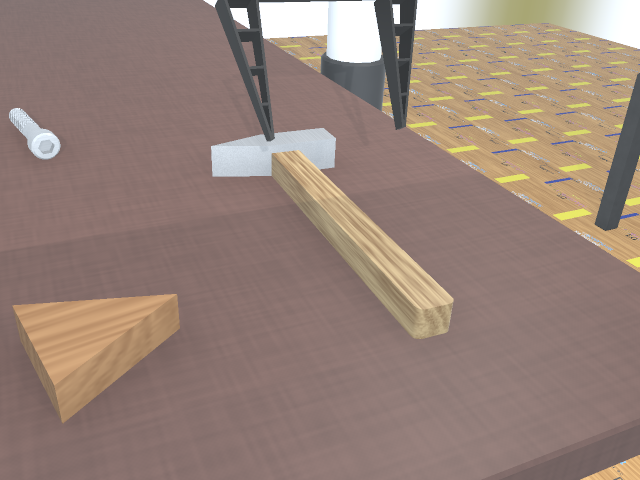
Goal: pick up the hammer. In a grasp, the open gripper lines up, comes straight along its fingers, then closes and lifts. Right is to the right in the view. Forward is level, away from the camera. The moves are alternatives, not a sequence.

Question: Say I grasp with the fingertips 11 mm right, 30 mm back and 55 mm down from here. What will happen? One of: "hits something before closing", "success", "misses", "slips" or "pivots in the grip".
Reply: pivots in the grip

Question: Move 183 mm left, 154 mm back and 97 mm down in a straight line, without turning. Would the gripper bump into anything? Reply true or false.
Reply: true

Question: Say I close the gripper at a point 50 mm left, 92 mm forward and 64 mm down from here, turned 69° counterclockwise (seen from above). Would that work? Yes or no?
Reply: Yes

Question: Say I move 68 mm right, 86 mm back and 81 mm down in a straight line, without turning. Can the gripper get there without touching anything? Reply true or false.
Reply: false
